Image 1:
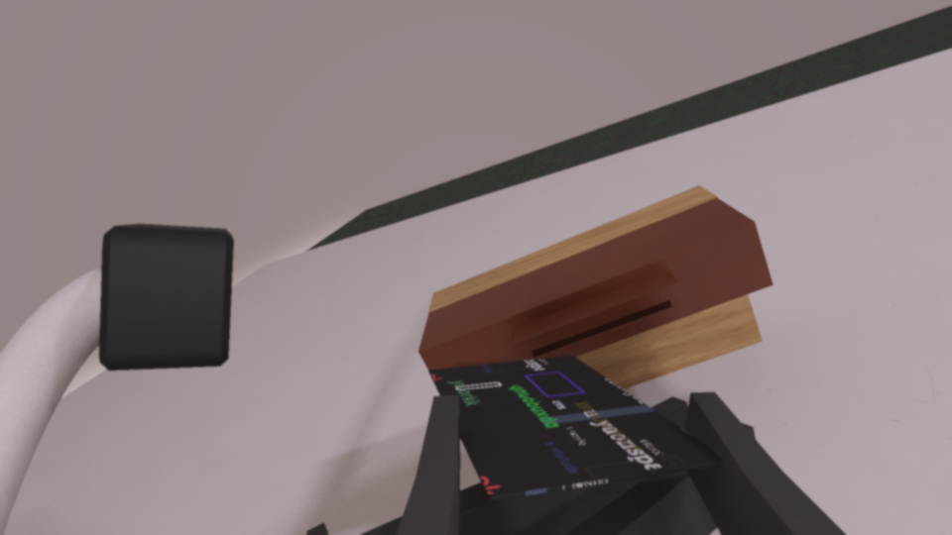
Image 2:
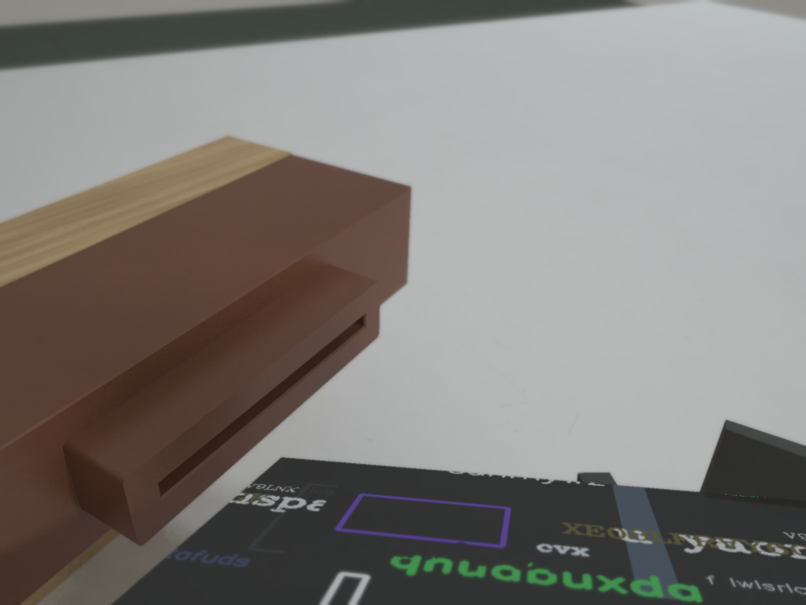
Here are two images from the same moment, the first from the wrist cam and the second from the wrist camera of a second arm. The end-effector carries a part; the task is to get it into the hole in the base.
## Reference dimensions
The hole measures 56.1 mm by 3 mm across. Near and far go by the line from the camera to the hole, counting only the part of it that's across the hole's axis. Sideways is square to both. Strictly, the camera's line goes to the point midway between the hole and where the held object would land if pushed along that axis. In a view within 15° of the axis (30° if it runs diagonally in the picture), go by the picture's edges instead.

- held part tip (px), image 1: (502, 363)
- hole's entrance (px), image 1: (600, 330)
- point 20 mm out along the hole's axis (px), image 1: (609, 356)
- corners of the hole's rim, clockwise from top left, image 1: (531, 352), (669, 300), (672, 307), (534, 358)
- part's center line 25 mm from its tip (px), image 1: (524, 385)
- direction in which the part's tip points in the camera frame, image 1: [-0.23, -0.10, 0.97]
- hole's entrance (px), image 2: (279, 392)
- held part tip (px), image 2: (199, 529)
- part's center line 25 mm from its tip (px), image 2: (394, 550)
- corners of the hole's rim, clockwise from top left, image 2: (159, 483), (365, 315), (365, 326), (162, 497)
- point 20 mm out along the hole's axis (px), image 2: (371, 433)
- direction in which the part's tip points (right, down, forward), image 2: [-0.98, -0.03, 0.20]
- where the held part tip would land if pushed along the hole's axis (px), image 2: (103, 472)
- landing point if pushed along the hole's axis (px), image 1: (502, 339)

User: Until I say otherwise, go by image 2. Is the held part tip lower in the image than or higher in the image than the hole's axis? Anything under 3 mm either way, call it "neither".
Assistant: lower

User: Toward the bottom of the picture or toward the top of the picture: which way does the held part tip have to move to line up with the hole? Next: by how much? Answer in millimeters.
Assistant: 22.7 mm up

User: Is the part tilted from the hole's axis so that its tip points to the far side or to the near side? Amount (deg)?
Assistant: 6.8° to the near side

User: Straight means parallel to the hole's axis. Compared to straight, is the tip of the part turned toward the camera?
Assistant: Yes

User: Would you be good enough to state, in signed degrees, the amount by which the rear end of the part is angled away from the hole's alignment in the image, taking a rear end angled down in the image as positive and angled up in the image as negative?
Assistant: -20.0°

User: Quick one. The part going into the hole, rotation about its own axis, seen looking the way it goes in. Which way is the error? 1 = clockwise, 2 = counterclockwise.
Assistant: 1

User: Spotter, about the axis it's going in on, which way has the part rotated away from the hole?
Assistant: Clockwise

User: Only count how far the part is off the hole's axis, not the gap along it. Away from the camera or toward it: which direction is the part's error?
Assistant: Toward the camera.

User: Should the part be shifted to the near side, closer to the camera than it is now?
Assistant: No

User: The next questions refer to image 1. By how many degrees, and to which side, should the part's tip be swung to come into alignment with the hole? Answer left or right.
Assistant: 18.0 degrees, right

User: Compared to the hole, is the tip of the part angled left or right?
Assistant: Left.
